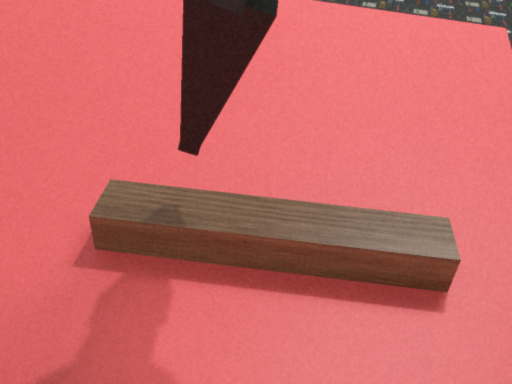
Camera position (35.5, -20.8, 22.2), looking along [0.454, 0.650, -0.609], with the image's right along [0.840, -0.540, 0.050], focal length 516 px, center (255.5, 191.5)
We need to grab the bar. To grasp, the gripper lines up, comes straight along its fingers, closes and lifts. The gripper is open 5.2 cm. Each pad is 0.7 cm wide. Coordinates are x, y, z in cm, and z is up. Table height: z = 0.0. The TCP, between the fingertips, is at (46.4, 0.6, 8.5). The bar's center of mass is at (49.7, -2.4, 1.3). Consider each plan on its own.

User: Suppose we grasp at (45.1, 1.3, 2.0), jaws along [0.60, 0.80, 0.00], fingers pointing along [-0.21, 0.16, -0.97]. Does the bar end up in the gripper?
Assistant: Yes.

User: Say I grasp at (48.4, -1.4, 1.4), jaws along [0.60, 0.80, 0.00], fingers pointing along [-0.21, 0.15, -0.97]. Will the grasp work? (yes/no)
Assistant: yes

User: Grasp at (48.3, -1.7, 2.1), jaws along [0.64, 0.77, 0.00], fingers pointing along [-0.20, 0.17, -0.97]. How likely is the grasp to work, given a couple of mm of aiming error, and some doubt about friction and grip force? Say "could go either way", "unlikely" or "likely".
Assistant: likely

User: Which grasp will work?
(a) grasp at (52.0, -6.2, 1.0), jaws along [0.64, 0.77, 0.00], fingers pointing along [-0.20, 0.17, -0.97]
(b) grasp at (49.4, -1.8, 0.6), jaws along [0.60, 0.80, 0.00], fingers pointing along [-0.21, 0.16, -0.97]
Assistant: (b)

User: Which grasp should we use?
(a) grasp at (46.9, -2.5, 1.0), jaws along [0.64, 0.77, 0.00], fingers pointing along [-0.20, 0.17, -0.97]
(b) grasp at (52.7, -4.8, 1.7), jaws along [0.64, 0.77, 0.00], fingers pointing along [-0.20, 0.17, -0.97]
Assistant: (b)

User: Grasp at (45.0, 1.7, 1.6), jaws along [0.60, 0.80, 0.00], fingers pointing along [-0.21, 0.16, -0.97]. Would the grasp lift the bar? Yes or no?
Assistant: Yes
